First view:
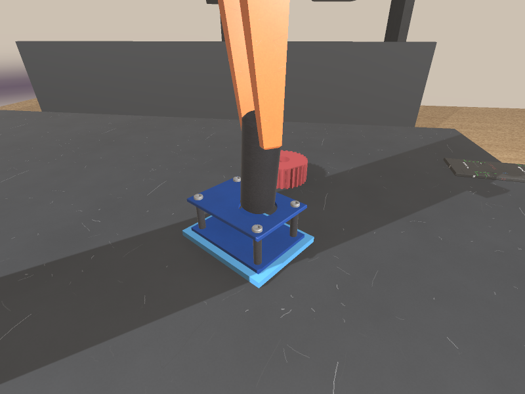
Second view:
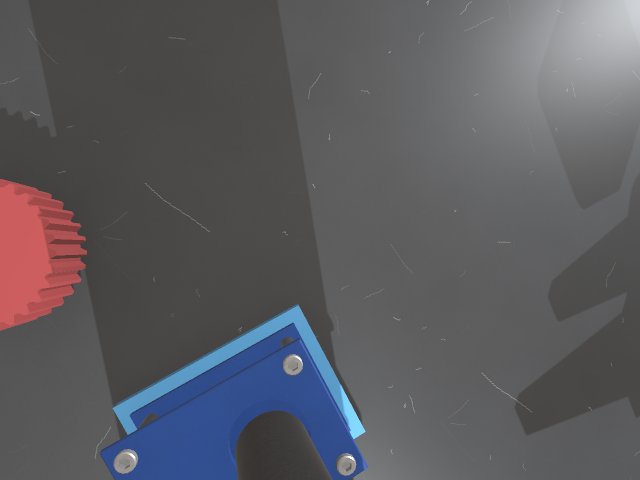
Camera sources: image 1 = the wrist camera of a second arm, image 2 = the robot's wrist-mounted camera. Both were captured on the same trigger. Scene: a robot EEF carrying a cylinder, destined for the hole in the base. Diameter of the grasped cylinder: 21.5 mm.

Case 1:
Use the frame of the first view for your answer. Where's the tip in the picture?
x=257, y=205
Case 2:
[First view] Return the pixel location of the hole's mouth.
x=258, y=206
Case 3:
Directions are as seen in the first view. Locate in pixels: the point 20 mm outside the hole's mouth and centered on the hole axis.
x=257, y=177
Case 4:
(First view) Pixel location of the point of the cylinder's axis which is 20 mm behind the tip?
x=259, y=178
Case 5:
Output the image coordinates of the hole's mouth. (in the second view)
x=270, y=440
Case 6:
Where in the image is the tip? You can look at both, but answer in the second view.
x=271, y=444
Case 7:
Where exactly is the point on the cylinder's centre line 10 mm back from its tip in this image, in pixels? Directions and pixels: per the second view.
x=277, y=463
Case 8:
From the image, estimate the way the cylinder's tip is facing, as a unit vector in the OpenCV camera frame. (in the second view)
[-0.28, 0.04, 0.96]
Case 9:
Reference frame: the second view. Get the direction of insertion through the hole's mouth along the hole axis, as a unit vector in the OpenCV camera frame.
[-0.15, 0.02, 0.99]
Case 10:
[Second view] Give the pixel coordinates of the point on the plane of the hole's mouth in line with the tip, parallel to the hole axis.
x=271, y=442
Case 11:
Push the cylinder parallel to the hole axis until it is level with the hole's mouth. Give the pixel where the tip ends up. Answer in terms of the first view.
x=257, y=206
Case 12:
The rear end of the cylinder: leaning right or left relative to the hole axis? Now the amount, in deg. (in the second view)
Right, 8°
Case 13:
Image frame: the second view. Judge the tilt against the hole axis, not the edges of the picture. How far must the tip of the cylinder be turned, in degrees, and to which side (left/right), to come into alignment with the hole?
8 degrees, right
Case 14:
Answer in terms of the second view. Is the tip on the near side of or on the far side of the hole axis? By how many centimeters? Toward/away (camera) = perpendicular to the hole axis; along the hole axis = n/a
Far side, 0.05 cm
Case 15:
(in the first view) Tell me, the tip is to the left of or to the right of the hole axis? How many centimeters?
Left, 0.04 cm
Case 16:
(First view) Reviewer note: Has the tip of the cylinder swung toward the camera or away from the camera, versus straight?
The tip has swung 7° away from the camera.
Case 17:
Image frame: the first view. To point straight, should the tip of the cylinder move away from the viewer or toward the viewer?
toward
